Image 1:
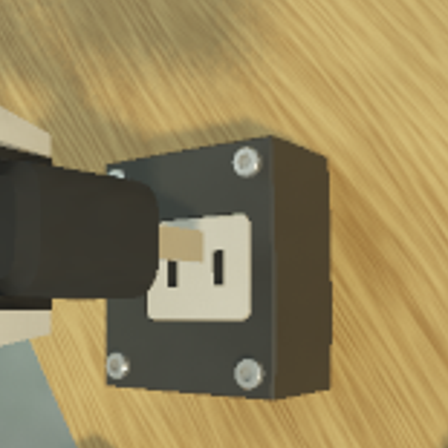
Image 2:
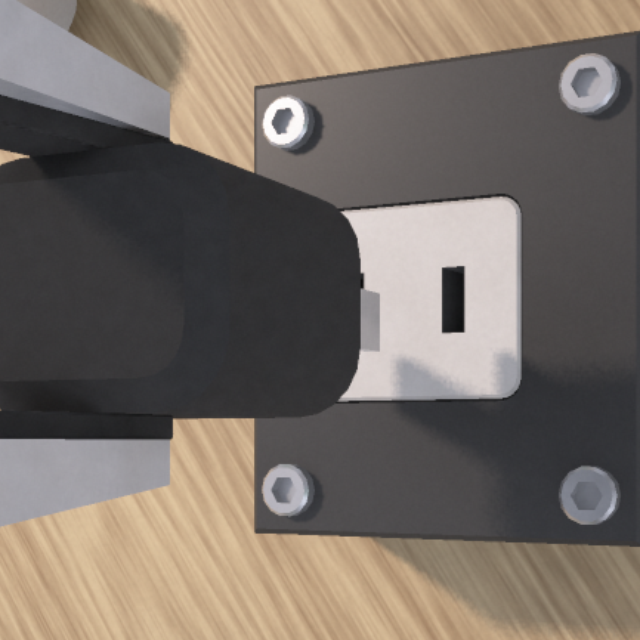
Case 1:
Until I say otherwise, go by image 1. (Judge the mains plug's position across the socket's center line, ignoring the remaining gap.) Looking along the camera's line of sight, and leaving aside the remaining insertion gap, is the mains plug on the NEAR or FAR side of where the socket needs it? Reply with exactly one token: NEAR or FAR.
NEAR
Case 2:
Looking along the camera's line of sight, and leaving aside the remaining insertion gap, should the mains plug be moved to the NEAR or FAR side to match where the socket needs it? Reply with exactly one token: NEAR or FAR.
FAR
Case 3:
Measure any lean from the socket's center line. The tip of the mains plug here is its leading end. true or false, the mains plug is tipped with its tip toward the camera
true
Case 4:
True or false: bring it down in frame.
True
